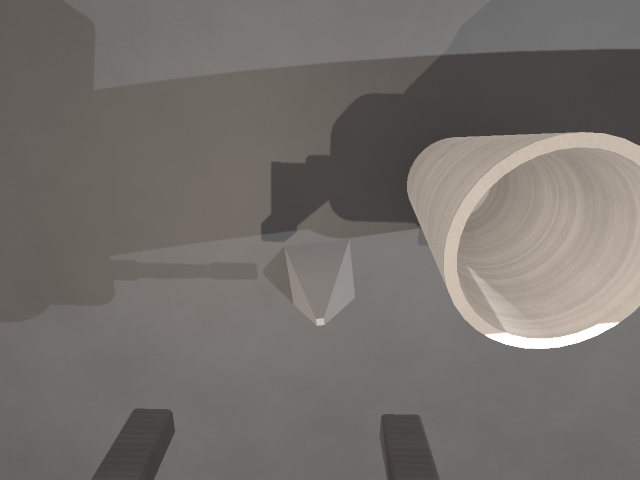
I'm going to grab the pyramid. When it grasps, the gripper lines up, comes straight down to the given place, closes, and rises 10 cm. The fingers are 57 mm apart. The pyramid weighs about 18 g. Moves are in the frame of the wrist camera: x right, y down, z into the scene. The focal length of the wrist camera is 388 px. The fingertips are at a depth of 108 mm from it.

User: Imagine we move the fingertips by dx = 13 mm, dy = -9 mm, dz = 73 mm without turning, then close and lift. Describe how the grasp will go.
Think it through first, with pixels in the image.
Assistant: Open fingertips: [262, 329] and [384, 332]
Their height above the table: 31 mm
Way in: clear.
Between the pads: nothing. They close 5 mm to the side of it.
Answer: The fingers miss it, and close on air.

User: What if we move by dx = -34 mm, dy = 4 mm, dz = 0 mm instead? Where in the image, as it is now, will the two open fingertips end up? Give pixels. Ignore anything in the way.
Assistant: [51, 436] and [256, 440]

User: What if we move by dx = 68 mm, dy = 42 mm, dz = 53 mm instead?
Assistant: [385, 463] and [523, 466]

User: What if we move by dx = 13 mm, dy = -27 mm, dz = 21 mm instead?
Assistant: [238, 311] and [410, 315]

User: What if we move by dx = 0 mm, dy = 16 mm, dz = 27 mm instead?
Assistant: [203, 430] and [368, 434]

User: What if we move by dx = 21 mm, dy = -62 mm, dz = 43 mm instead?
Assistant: [269, 209] and [416, 213]

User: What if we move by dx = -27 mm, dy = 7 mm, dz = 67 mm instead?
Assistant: [169, 367] and [297, 370]
